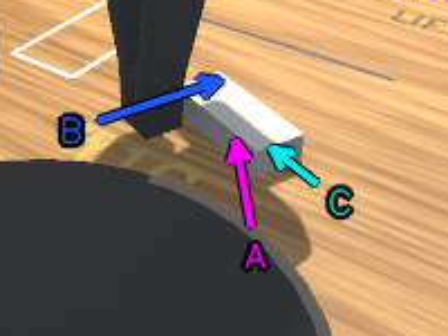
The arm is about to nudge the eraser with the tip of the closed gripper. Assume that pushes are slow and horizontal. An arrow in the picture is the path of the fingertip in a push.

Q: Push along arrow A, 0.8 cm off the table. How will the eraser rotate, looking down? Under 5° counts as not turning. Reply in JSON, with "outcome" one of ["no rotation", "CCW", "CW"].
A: {"outcome": "CCW"}
